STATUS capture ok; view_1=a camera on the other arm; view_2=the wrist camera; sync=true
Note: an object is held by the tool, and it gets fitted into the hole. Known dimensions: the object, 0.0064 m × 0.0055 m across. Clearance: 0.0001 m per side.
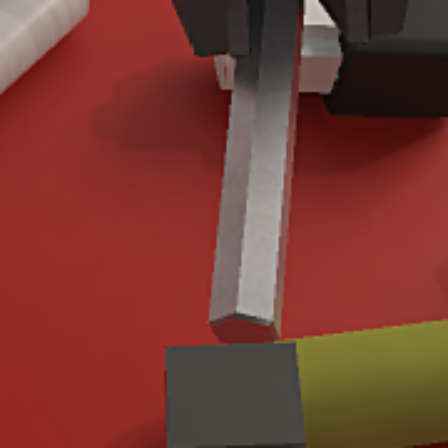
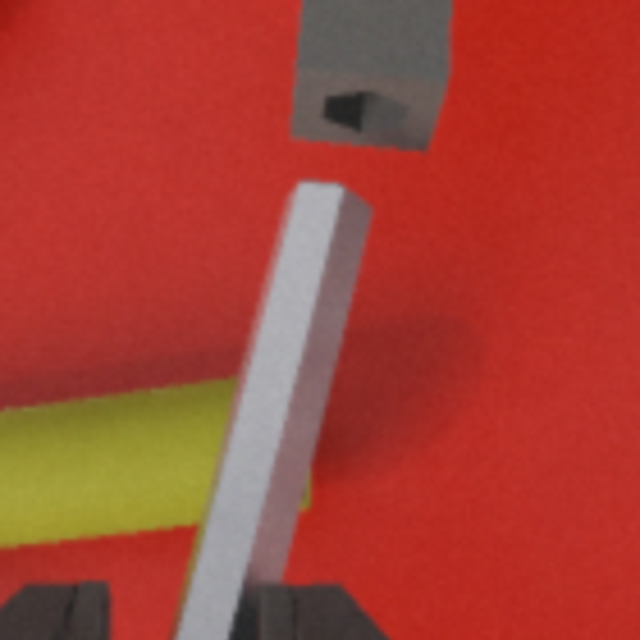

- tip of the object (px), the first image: (243, 334)
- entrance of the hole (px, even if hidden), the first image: (228, 377)
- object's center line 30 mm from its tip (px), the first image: (269, 52)
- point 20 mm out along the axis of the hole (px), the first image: (212, 174)
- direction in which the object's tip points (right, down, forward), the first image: [-0.11, 0.83, -0.54]
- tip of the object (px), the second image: (331, 198)
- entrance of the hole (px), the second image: (365, 112)
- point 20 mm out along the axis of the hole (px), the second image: (343, 389)
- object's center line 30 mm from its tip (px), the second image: (222, 615)
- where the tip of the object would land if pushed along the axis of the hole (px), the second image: (336, 127)
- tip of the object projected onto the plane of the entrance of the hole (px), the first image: (248, 392)
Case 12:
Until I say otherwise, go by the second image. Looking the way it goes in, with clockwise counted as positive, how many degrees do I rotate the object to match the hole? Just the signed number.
-14
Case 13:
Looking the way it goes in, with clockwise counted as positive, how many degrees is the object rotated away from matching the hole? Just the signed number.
+14
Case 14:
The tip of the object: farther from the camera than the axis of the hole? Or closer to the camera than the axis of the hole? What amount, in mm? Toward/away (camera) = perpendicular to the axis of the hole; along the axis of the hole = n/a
farther, 2.8 mm
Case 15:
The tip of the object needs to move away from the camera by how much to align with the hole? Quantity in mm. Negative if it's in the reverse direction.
-2.8
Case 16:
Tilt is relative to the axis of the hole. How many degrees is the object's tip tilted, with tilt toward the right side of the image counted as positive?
9°
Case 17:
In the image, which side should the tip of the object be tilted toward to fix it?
Left
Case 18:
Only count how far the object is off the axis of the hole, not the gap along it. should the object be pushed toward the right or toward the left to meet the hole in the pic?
toward the right
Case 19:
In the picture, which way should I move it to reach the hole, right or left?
right
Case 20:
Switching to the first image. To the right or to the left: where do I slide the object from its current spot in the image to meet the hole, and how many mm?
To the left, 1.6 mm
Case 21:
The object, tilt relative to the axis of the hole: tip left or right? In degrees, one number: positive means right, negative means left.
-9
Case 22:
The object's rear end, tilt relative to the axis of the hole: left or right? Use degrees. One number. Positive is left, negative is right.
-9
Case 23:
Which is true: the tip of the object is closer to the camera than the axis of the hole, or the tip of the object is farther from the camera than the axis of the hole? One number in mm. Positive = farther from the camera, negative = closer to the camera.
3.0
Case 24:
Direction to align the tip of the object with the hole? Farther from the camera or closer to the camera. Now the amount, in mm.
closer, 3.0 mm
